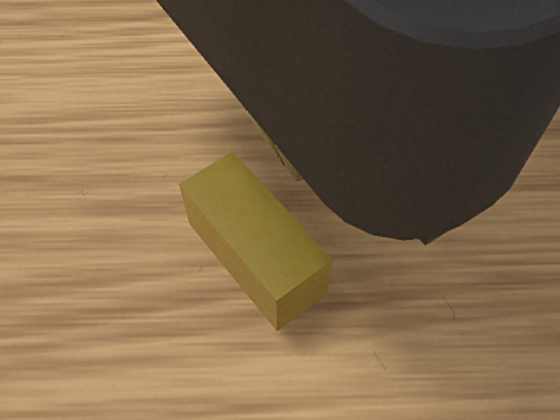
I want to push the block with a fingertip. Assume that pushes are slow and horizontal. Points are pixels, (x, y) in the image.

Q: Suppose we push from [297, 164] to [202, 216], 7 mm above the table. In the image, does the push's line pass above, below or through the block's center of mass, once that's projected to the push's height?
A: Above it

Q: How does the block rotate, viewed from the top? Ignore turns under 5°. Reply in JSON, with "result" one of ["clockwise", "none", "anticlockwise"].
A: {"result": "anticlockwise"}
